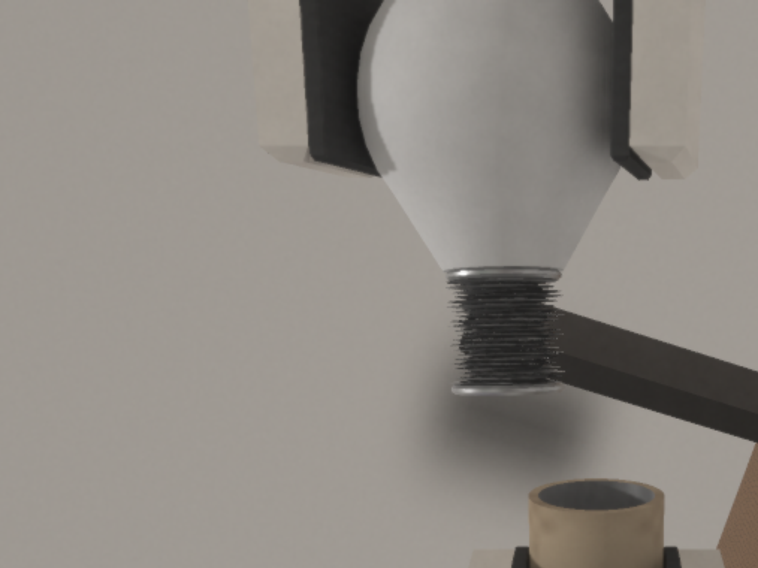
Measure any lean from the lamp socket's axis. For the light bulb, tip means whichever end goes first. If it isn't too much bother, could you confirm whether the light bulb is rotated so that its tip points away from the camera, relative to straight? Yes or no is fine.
No
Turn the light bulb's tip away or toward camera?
away
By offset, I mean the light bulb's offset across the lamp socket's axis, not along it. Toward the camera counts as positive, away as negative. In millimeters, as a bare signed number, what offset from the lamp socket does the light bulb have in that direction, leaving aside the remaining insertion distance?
6.6
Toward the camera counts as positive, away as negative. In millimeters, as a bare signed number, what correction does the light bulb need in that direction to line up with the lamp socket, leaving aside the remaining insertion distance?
-6.6
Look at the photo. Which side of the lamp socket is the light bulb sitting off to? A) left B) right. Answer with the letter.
A
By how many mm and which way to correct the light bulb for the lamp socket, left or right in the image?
10.8 mm right
